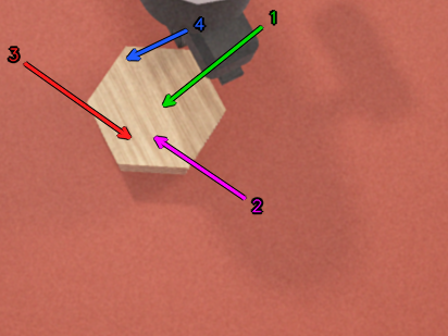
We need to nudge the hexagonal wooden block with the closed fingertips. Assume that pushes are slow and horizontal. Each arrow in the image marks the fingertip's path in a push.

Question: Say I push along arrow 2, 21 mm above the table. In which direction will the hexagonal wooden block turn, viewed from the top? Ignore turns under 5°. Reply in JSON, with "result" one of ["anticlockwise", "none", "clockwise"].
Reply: {"result": "clockwise"}

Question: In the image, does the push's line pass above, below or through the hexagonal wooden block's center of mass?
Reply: Below it

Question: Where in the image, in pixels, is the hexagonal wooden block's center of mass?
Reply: [156, 112]

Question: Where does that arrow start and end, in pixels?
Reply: From [244, 197] to [156, 138]
